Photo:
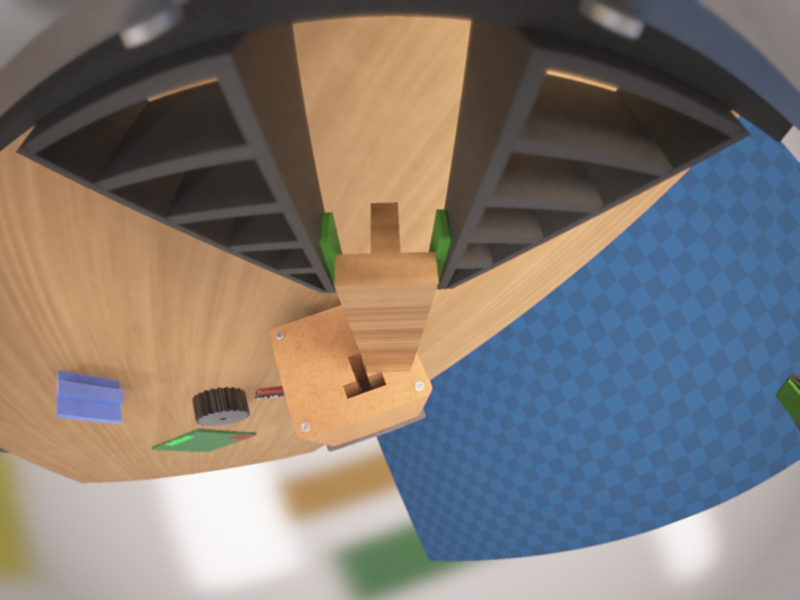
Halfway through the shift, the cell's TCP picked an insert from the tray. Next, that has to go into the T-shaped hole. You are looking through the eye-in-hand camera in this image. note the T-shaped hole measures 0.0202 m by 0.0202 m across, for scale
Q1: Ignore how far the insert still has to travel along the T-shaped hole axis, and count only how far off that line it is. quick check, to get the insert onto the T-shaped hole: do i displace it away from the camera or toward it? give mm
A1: toward the camera, 6.6 mm

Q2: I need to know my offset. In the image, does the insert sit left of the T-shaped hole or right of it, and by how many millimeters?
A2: Right of it, 15.7 mm

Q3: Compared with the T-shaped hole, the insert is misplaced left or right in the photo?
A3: Right

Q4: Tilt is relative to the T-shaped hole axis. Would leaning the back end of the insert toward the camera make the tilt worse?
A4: Yes

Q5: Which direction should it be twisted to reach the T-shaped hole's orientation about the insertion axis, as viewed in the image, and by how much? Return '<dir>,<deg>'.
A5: counterclockwise,19

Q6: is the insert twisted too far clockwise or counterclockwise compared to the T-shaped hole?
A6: clockwise

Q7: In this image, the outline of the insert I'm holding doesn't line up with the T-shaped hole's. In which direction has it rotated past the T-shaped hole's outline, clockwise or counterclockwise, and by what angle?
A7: Clockwise, 19°.
